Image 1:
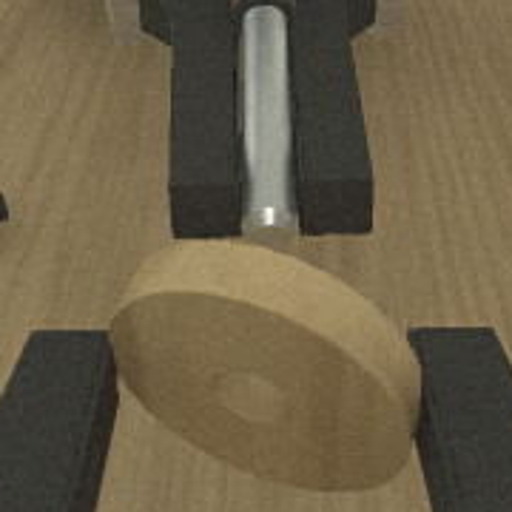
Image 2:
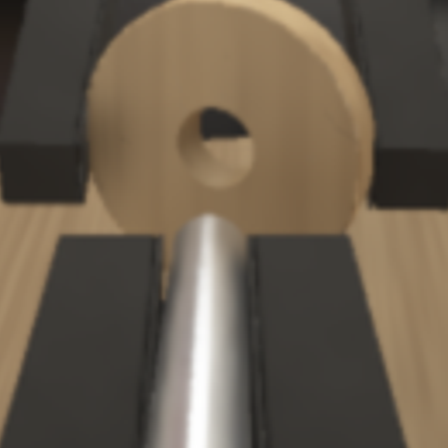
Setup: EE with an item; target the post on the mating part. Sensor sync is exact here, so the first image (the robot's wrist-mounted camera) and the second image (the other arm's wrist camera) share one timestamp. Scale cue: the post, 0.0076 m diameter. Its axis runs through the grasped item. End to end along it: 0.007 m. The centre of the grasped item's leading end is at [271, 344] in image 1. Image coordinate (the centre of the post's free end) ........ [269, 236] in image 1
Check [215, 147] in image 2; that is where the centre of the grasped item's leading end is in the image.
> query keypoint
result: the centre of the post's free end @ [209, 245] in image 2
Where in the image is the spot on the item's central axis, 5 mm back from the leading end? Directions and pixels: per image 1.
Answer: [256, 383]

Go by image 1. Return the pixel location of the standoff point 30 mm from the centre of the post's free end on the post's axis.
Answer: [275, 467]

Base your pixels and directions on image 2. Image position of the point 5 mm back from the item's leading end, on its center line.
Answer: [230, 133]

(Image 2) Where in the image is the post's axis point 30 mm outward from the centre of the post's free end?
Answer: [216, 135]

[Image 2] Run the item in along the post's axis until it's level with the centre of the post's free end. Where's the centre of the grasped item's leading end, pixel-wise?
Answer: [211, 214]

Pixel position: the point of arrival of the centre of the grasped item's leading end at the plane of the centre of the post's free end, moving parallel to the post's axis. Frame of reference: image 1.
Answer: [268, 220]

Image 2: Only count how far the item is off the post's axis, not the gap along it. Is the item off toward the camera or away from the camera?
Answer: toward the camera

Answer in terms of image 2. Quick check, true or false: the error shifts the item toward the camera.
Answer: True

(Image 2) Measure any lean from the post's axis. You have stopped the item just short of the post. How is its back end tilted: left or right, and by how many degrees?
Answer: Right, 20°

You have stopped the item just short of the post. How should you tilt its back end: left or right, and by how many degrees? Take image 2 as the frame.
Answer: Left, 20°
